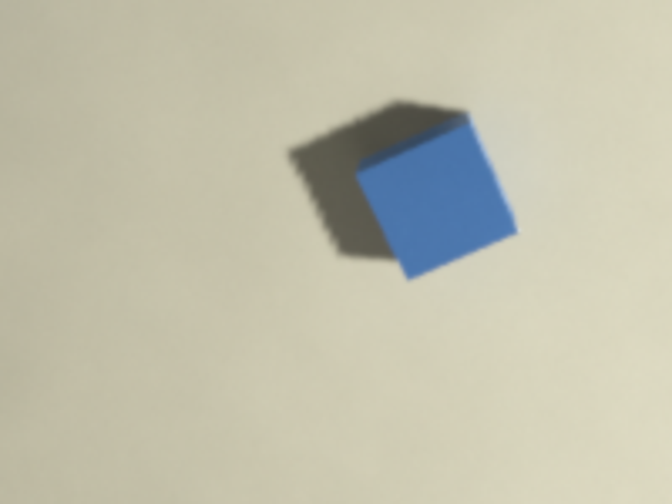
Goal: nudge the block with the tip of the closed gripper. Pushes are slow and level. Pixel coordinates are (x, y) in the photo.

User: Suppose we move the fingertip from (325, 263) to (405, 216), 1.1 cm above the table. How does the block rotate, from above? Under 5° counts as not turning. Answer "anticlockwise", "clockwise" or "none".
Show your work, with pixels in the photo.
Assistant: In the photo, it goes mostly right.
The center of mass is at (438, 196).
The push's line passes through the center of mass.
Pushing right, through the center of mass, slides it with almost no turn.
Answer: none
